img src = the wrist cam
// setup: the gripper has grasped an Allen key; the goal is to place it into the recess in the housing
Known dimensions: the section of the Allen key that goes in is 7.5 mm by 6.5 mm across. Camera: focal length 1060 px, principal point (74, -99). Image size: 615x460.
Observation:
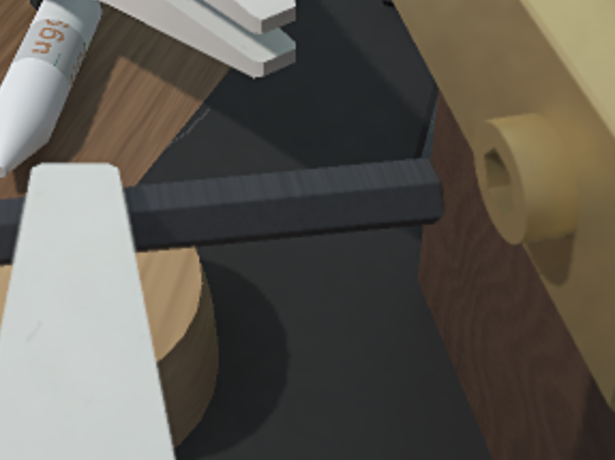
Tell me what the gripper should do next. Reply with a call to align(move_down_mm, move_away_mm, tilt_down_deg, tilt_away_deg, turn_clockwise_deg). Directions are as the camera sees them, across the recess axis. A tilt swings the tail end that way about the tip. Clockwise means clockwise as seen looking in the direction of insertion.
align(0.1, 0.0, 3, 0, 3)
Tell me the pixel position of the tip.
(434, 190)
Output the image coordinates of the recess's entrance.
(498, 181)
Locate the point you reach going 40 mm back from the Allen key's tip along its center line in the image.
(79, 224)
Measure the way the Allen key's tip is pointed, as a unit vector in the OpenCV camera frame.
[1.00, -0.10, 0.00]
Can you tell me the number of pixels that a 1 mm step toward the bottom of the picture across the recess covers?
9.4
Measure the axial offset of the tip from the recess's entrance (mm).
7.2 mm
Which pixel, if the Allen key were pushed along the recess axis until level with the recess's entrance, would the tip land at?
(498, 181)
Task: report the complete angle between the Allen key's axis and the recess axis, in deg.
3°
